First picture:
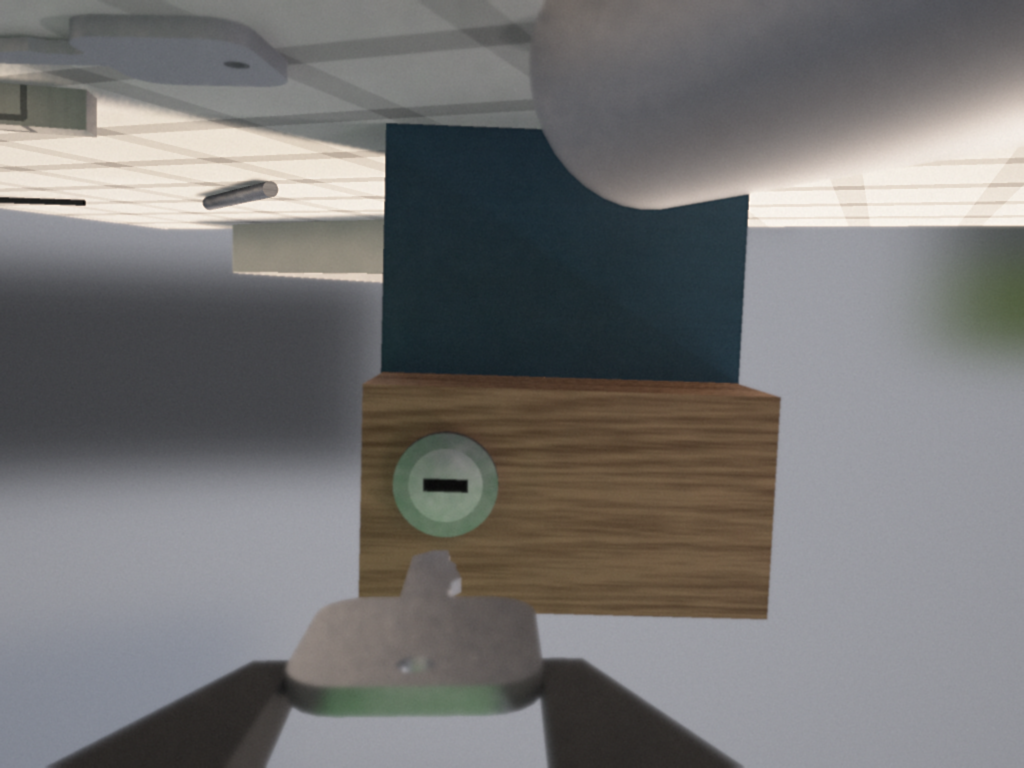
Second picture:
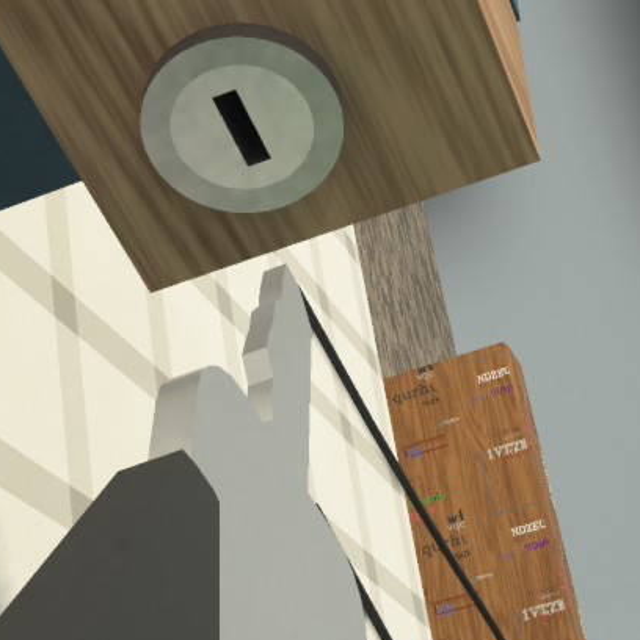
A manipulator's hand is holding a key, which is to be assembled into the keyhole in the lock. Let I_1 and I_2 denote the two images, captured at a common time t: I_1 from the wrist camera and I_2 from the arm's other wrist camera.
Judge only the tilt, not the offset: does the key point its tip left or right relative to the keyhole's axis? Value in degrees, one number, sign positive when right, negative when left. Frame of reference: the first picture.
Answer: 0
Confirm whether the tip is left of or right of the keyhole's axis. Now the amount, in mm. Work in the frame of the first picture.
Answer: right, 0.7 mm
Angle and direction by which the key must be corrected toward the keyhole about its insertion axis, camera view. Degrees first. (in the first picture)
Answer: 2° clockwise
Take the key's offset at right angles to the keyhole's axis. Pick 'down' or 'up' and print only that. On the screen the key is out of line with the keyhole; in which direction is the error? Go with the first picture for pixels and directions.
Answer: down
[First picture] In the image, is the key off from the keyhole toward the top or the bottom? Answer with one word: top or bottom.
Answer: bottom
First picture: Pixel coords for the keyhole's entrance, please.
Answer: [445, 485]
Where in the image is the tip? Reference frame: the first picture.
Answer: [440, 556]
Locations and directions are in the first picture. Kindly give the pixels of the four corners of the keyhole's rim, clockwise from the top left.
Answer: [423, 478], [468, 479], [467, 492], [422, 491]
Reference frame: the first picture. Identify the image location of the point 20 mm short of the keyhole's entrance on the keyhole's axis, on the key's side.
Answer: [439, 510]
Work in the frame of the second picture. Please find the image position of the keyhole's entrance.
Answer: [241, 128]
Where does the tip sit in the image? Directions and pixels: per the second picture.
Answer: [280, 278]
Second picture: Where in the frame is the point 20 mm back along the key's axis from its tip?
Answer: [272, 440]
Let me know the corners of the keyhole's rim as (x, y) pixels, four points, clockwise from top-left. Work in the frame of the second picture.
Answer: [211, 97], [235, 88], [271, 158], [248, 166]
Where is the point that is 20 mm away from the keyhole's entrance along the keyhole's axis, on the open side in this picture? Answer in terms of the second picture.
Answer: [230, 247]
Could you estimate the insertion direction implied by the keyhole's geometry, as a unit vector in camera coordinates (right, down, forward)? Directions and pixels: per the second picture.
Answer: [0.02, -0.64, 0.77]
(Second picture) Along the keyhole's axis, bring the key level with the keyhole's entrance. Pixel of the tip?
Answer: [289, 102]
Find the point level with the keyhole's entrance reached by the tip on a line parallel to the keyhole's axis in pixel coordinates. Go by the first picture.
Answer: [449, 514]
